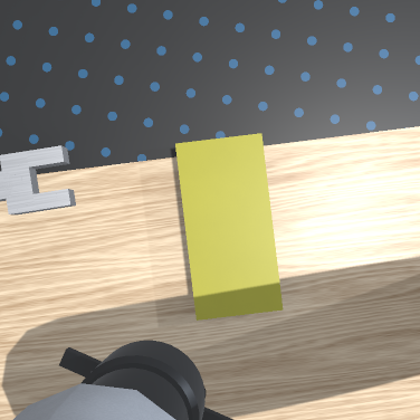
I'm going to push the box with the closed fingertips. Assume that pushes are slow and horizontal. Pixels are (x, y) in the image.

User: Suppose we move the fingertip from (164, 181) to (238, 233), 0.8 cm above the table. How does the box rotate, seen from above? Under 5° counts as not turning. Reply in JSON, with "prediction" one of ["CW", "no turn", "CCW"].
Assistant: {"prediction": "CW"}
